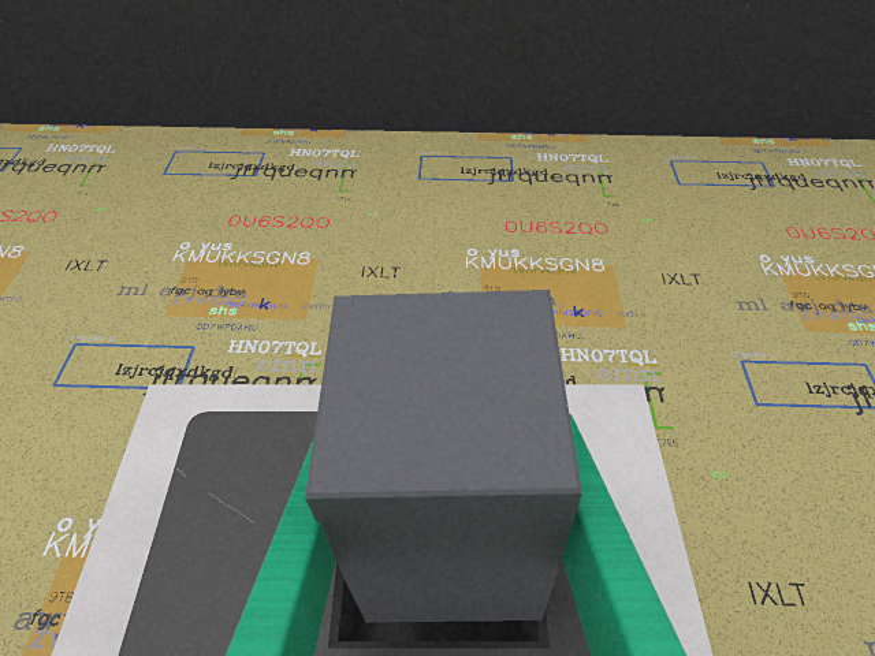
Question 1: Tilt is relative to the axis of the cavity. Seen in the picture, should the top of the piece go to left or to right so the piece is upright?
right
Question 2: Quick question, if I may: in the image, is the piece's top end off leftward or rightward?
It is off 3° leftward.
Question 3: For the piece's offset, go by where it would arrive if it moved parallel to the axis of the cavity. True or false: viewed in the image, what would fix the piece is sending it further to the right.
False
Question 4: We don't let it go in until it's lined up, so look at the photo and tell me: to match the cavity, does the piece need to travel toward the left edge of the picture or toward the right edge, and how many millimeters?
Toward the left edge, 3.6 mm
